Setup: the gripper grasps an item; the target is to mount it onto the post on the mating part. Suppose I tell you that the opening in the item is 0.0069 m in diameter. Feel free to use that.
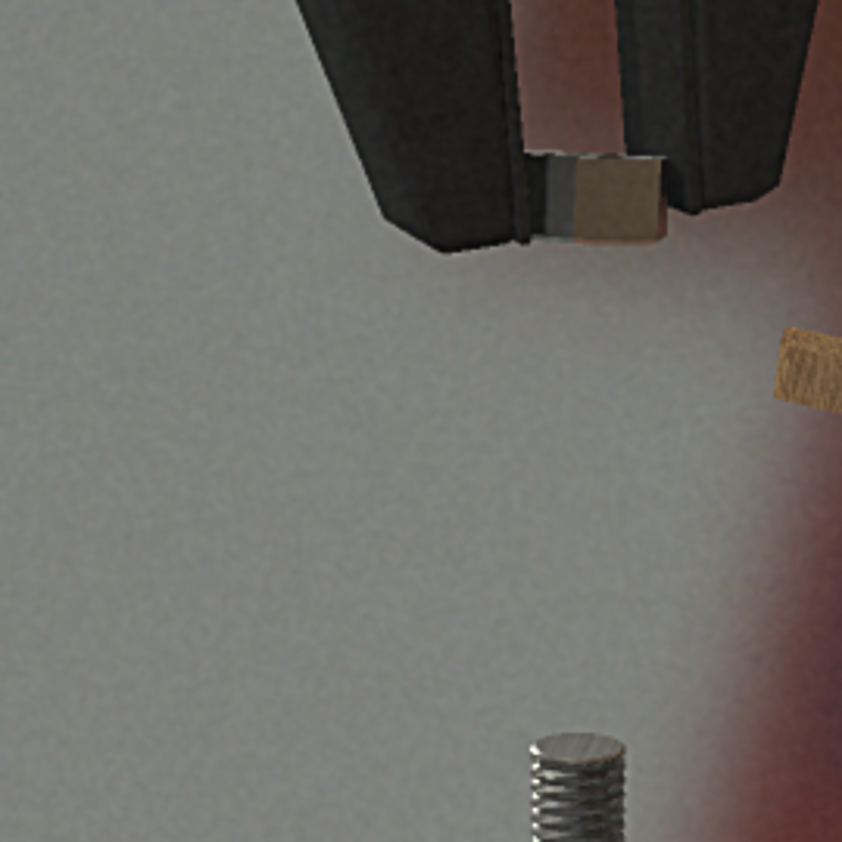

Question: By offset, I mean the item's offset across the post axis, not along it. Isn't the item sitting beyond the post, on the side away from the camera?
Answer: Yes
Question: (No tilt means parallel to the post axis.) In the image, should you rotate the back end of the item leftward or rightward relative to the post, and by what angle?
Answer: Leftward, 2°
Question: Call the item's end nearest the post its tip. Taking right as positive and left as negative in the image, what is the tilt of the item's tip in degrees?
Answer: -2°
